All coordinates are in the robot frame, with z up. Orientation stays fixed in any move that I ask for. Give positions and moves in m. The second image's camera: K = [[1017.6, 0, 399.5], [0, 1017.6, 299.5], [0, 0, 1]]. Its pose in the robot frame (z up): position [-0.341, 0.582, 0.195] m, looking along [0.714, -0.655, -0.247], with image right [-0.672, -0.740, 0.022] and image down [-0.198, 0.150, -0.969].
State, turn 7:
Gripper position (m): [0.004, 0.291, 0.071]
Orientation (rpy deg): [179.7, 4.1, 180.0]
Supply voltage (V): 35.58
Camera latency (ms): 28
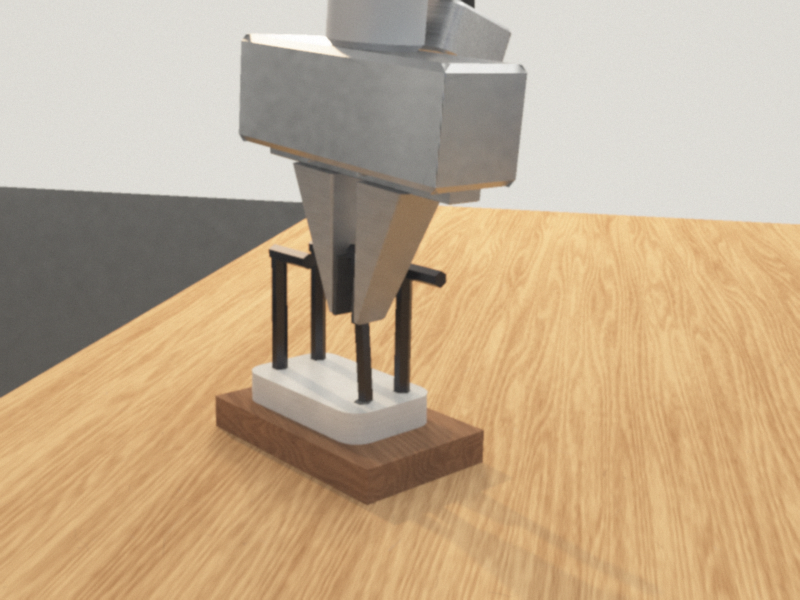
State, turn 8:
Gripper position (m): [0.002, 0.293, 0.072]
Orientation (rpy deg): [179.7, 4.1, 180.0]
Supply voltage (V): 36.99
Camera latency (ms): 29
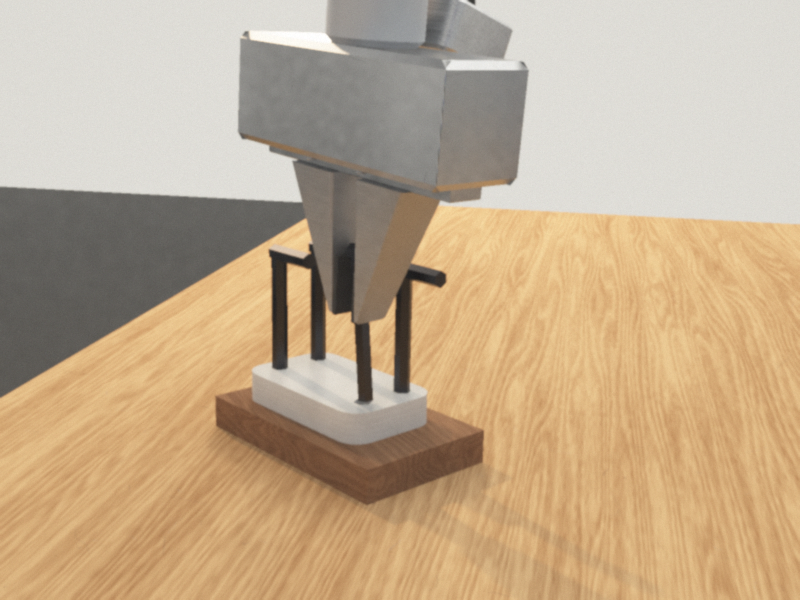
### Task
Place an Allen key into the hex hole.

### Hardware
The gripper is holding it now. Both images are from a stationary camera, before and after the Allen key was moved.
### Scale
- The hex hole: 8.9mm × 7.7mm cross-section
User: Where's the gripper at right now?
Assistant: [0.002, 0.293, 0.072]

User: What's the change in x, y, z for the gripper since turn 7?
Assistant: [-0.002, 0.002, 0.001]

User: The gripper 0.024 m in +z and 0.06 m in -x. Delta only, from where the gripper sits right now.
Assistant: [-0.060, 0.000, 0.024]

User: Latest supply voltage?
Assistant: 36.99 V
